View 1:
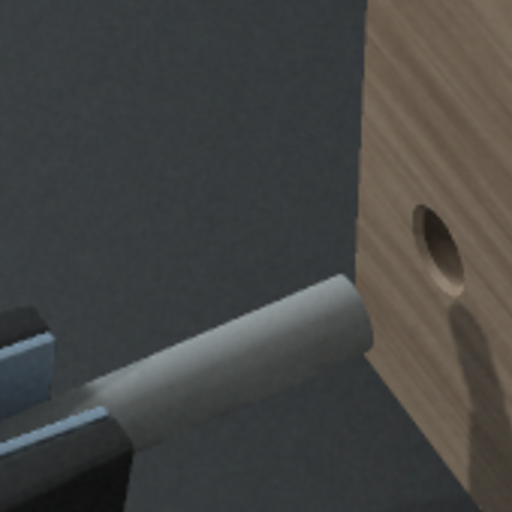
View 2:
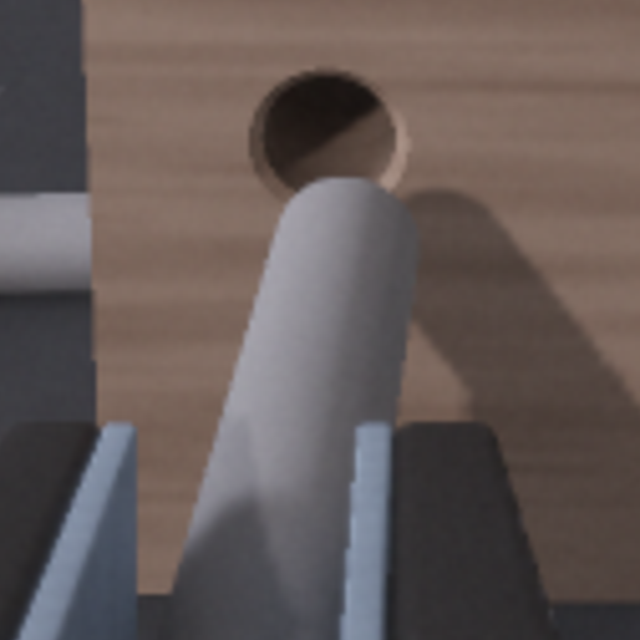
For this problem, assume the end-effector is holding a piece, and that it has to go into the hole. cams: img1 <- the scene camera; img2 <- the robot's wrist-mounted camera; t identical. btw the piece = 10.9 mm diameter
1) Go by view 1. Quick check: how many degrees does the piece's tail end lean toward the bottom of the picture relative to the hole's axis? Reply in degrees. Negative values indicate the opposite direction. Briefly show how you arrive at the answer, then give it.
Leading end at [353, 312]
30 mm back along its center line: [156, 399]
If it were straight, that would be at [160, 405]
The difference has a component of 8.0 px toward the top of the picture
At about 7.66 px/mm, that's 8.0 / 7.66 = 1.0 mm
Its tail end leans asin(1.0 / 30) = 2° that way, so its leading end points toward the bottom of the picture
Answer: -2

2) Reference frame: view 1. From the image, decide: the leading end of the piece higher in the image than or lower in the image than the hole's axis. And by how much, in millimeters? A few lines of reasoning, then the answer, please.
Leading end at [353, 312], hole at [438, 250]
Gap along the axis ≈ 15.1 mm
Pushed straight in, it lands at [447, 267]
Its miss has a component of 19.5 px toward the bottom of the picture
Scale that way ≈ 7.41 px/mm
Offset = 19.5 / 7.41 = 2.6 mm
Answer: 2.6 mm lower
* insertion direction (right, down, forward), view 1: [0.86, -0.46, 0.24]
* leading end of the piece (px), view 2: [347, 243]
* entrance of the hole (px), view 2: [328, 144]
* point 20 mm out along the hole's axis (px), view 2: [308, 266]
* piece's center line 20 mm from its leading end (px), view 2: [315, 397]
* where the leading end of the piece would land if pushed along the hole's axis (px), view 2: [359, 154]
